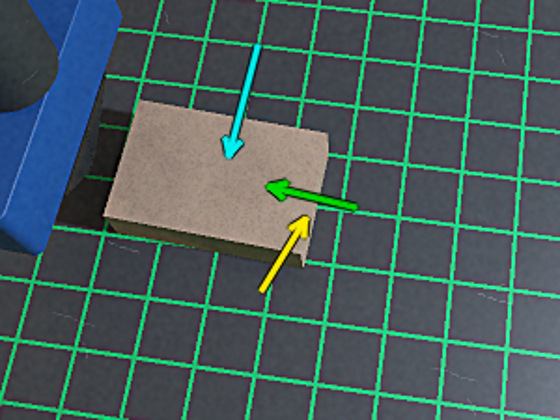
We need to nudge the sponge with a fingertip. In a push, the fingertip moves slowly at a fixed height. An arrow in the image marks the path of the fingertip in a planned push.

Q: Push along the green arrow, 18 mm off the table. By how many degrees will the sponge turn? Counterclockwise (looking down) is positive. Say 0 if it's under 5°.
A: 0
